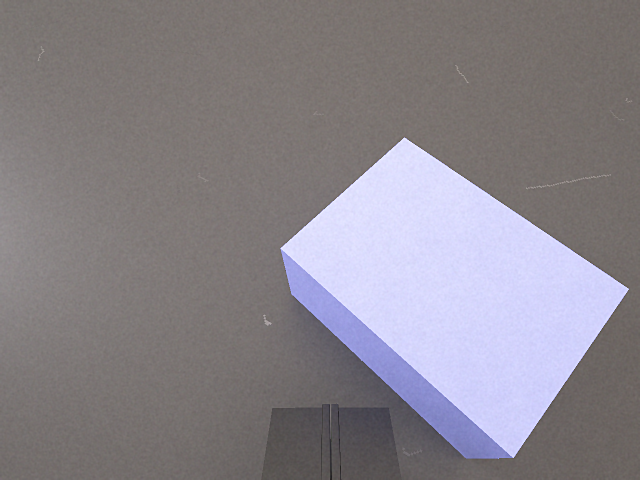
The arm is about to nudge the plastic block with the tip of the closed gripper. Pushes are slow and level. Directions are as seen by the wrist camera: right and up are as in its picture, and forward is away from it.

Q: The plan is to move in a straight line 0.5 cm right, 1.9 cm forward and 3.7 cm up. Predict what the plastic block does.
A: It slides, and turns clockwise by about 35° (seen from above).
